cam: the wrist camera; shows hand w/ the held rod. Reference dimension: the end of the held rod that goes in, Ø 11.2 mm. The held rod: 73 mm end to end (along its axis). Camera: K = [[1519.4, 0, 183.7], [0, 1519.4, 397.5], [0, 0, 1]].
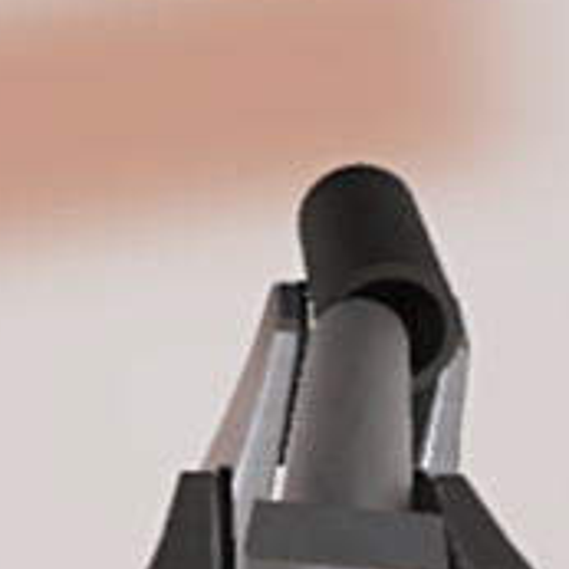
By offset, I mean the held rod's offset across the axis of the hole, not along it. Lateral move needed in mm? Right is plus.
3.9 mm

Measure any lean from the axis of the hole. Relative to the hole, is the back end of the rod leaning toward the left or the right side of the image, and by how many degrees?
Toward the left side, 5 degrees

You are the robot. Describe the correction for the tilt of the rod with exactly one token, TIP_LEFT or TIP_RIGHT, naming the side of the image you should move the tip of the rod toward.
TIP_LEFT

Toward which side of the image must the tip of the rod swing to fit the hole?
Left

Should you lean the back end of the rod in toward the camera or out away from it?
away

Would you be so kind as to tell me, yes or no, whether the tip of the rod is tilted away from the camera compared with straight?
Yes

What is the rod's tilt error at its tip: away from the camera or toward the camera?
The tip is off by 9° away from the camera.
